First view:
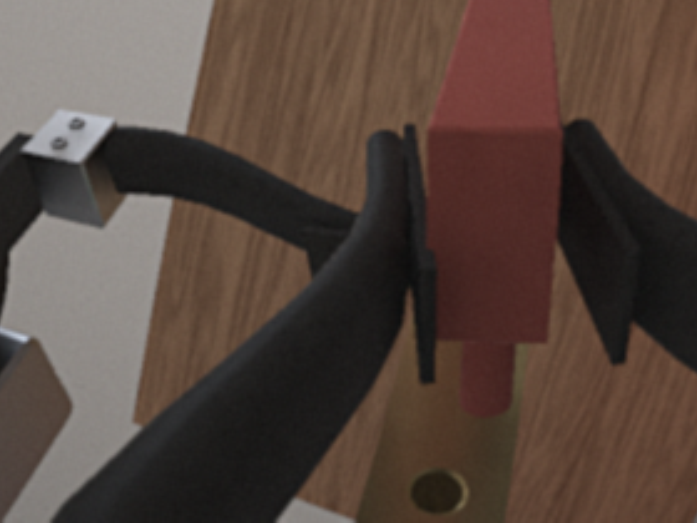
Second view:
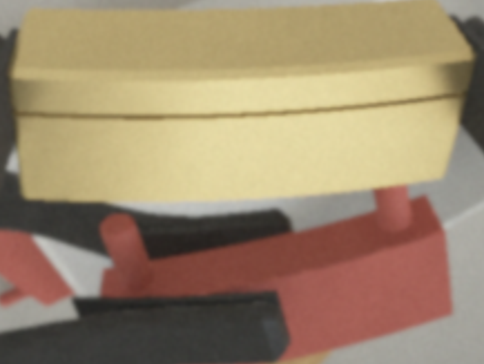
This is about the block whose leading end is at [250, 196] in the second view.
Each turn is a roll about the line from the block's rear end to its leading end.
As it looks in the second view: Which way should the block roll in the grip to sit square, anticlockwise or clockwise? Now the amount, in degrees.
clockwise, 11°
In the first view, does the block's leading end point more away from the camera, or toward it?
away
